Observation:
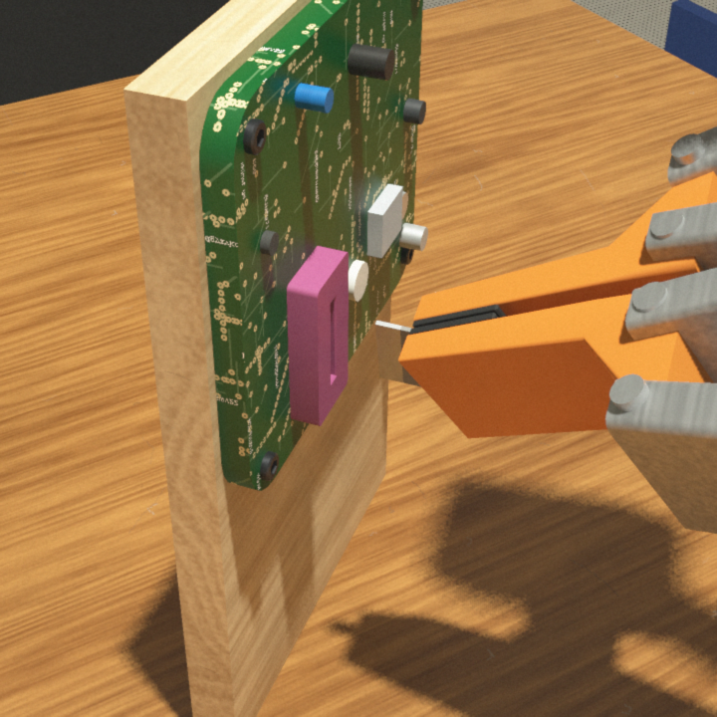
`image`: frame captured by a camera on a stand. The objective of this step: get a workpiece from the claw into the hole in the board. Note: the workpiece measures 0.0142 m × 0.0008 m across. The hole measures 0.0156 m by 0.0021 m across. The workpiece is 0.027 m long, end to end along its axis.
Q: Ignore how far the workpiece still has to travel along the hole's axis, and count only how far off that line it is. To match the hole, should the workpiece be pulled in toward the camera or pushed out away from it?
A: Pulled in
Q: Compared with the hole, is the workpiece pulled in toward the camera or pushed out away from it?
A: Pushed out
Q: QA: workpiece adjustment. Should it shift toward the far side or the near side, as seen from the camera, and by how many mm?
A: Near side, 1.9 mm
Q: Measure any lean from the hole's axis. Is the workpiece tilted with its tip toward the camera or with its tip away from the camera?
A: It's tilted 3° with its tip toward the camera.
